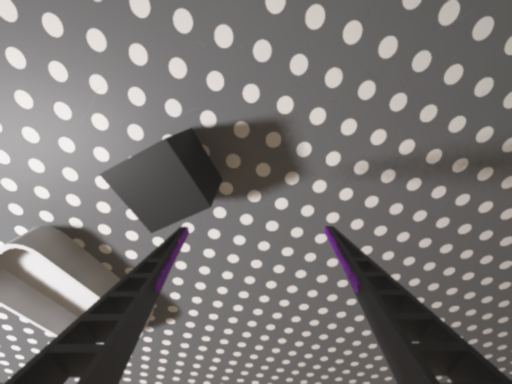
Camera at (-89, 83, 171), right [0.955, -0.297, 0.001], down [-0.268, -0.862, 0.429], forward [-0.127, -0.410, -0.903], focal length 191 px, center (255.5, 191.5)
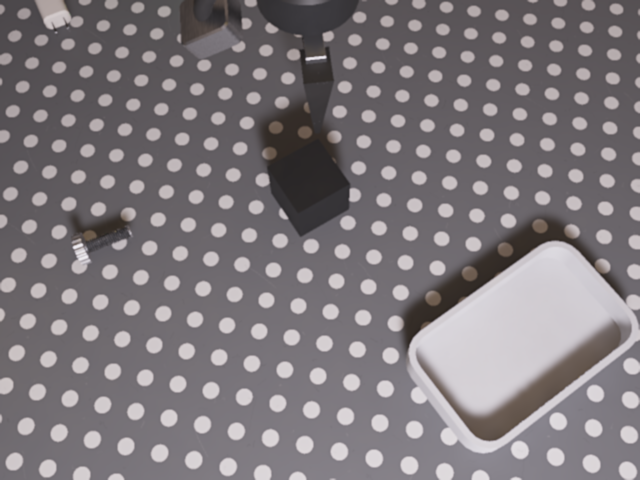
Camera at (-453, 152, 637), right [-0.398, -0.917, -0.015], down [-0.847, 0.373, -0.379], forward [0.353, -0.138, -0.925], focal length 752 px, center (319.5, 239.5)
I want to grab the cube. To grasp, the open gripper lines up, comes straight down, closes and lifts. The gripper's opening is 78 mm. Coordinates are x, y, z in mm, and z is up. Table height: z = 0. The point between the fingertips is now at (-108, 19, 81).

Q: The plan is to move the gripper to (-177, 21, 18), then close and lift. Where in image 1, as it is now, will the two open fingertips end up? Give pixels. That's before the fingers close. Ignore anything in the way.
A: (141, 204) and (226, 204)

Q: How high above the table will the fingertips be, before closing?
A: 18 mm

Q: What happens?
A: It slips out as the fingers close.
